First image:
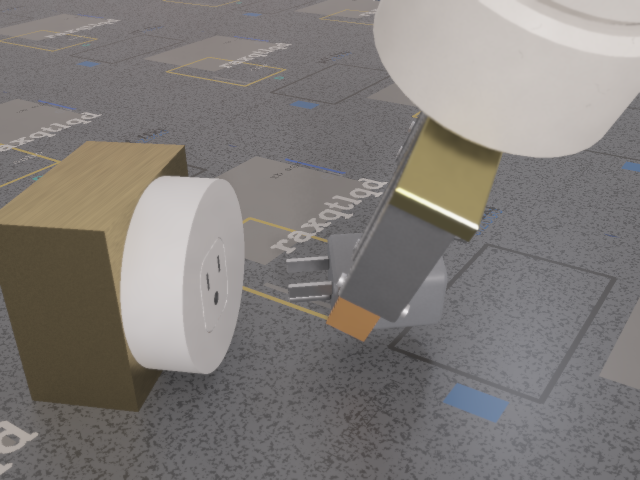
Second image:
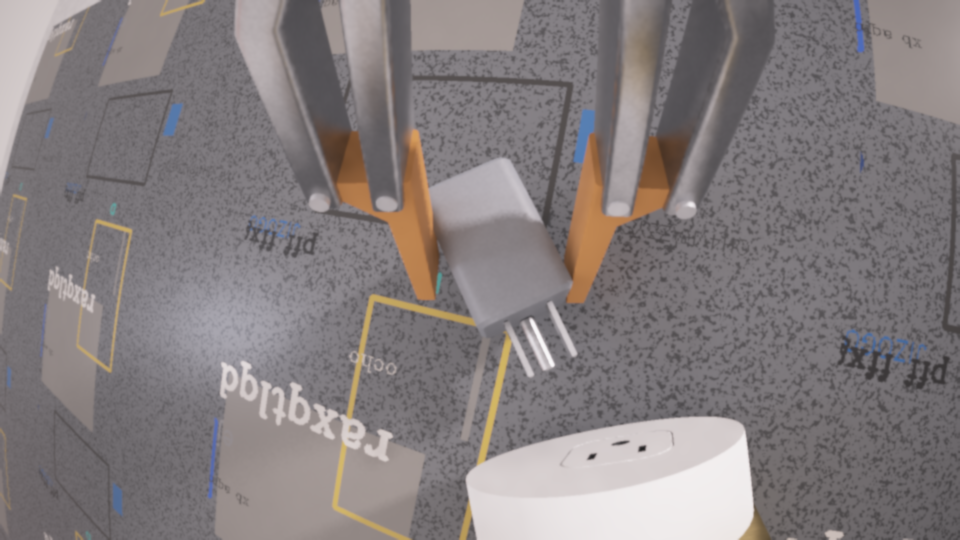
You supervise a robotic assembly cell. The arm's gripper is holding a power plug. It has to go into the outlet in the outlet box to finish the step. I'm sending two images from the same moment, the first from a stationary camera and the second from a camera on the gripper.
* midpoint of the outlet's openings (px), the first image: (214,284)
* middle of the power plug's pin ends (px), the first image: (287,287)
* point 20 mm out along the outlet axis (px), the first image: (267,288)
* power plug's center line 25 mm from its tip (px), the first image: (352,282)
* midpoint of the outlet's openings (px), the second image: (618,448)
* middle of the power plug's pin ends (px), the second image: (551,368)
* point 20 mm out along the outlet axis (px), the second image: (606,372)
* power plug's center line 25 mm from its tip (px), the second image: (513,289)
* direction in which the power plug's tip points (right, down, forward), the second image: [0.41, 0.88, -0.24]
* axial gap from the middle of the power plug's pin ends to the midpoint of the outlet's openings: 23 mm
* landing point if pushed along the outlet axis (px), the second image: (565,449)
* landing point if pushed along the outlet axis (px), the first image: (229,282)
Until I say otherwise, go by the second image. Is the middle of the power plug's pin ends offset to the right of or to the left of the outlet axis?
left
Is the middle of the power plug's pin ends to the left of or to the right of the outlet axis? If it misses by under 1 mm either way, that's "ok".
left
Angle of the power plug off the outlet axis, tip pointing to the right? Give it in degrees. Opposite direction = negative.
+15
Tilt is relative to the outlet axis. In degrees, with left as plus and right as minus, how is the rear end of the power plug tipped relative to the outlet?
+15°
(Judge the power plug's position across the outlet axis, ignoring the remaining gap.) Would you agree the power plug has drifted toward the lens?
No
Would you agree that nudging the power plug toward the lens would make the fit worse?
No
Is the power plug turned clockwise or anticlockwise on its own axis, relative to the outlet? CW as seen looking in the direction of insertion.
anticlockwise
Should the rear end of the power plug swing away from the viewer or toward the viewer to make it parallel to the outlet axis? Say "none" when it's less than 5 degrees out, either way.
none
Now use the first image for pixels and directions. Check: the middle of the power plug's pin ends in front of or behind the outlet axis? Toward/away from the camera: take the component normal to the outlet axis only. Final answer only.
behind
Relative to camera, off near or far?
Far
